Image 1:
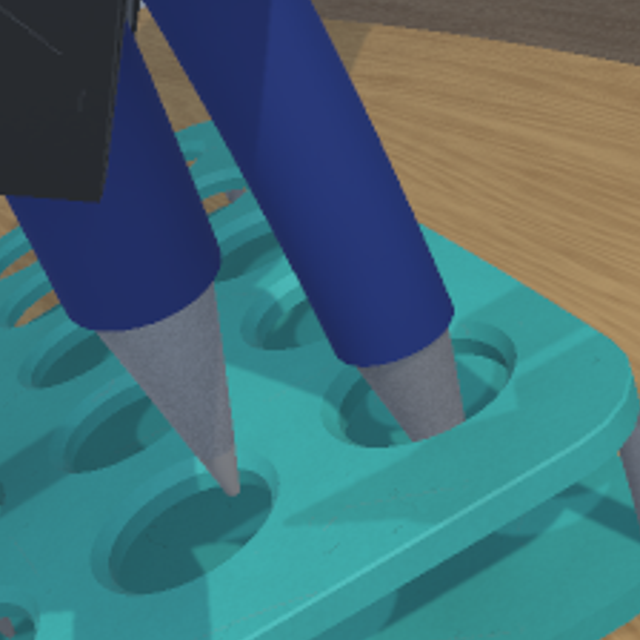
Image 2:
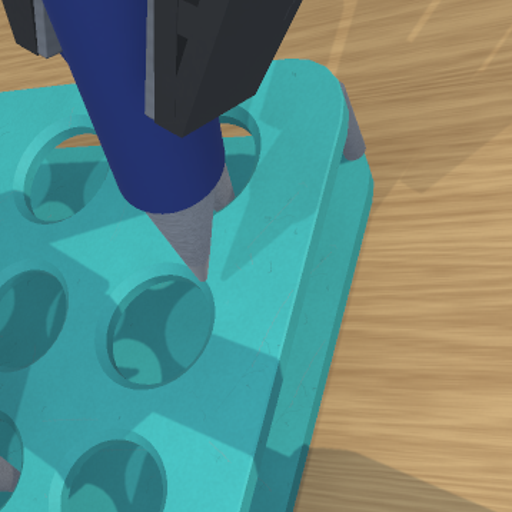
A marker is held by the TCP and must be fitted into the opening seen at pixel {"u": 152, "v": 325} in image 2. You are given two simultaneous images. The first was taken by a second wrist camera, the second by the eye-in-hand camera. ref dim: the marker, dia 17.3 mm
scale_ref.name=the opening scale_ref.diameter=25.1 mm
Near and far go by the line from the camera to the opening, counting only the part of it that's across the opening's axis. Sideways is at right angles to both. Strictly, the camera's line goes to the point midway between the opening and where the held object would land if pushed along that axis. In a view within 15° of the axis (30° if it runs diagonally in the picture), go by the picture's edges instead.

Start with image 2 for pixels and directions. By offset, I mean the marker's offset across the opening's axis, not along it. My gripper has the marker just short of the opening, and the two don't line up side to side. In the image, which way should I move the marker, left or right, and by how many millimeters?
Left, 13.9 mm
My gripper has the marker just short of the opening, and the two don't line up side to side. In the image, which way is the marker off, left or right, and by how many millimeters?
Right, 13.9 mm
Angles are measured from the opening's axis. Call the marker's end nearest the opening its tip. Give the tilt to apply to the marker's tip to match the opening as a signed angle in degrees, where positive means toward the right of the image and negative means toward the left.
+12°
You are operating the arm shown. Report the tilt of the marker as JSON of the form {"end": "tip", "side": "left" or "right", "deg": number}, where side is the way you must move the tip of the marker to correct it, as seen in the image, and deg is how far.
{"end": "tip", "side": "right", "deg": 12}
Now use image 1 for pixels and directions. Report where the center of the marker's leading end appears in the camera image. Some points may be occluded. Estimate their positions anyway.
(233, 490)
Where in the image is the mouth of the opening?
(182, 518)
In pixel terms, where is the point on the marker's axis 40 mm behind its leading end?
(119, 229)
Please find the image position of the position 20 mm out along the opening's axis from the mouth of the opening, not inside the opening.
(110, 405)
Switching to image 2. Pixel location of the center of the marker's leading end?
(203, 277)
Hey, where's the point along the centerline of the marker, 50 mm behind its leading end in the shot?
(146, 84)
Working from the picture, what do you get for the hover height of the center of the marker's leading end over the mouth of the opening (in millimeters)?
8.0 mm
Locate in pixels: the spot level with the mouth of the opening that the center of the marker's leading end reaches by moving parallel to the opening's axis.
(218, 295)
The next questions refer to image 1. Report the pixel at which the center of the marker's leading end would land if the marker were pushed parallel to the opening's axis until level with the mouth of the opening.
(260, 537)
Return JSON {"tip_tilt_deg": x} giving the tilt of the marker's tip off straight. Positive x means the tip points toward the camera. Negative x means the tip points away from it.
{"tip_tilt_deg": -14}
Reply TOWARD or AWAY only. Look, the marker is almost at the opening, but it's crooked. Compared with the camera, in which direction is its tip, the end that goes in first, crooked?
AWAY
